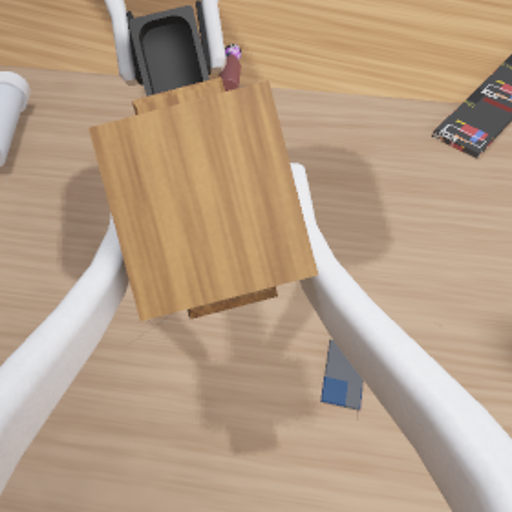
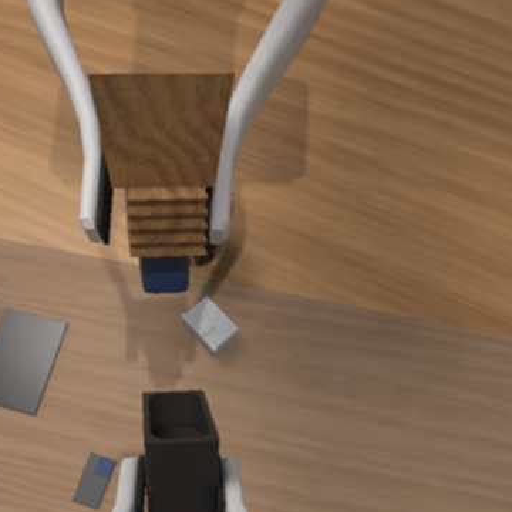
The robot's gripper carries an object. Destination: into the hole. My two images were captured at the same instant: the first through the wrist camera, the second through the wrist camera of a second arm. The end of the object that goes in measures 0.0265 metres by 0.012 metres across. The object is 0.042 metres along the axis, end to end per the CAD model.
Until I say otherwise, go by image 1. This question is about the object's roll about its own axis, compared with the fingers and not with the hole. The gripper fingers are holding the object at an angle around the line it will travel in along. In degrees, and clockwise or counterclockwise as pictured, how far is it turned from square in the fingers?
13 degrees, counterclockwise
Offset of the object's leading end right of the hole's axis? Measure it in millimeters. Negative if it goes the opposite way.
8.1
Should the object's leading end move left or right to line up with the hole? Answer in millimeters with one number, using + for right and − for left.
-8.1
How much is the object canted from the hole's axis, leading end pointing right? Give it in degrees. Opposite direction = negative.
1
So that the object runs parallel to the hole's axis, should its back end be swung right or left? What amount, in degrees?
Right, 1°
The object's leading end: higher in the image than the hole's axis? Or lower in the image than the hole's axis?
Lower
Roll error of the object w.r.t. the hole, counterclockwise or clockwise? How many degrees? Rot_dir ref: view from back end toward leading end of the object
Counterclockwise, 1°
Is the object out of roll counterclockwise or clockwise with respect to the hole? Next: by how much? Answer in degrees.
Counterclockwise, 1°
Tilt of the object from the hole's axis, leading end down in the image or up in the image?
Down
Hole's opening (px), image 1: (174, 72)
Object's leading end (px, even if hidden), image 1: (206, 197)
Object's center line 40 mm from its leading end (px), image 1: (204, 201)
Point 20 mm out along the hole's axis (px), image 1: (170, 63)
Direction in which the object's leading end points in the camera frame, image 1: [0.00, -0.04, 1.00]
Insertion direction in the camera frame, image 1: [-0.02, -0.11, 0.99]
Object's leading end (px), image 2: (163, 281)
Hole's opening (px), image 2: (176, 413)
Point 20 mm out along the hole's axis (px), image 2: (175, 330)
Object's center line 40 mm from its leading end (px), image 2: (157, 90)
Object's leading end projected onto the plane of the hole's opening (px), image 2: (165, 372)
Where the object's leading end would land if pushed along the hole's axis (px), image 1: (206, 188)
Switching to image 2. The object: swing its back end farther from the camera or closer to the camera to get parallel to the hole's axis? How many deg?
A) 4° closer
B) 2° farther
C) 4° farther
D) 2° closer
C
